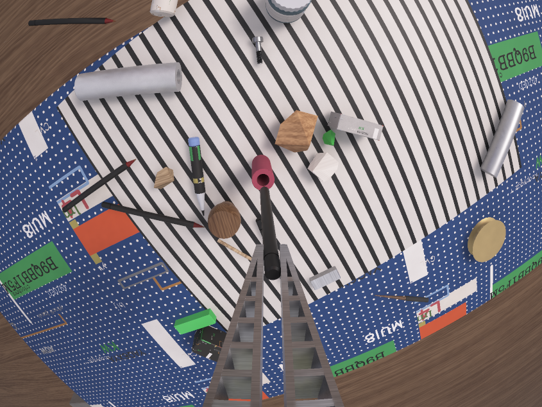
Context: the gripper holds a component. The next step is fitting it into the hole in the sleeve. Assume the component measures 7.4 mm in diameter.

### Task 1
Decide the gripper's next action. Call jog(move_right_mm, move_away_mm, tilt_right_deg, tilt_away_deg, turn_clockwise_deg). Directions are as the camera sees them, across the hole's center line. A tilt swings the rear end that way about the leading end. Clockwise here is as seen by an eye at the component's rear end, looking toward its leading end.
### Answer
jog(-0.1, -0.2, 0, 0, 0)
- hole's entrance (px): [263, 180]
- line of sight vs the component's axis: 17°
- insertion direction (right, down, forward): [-0.06, -0.33, 0.94]
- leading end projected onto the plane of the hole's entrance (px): [263, 180]
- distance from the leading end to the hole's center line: 0.2 mm
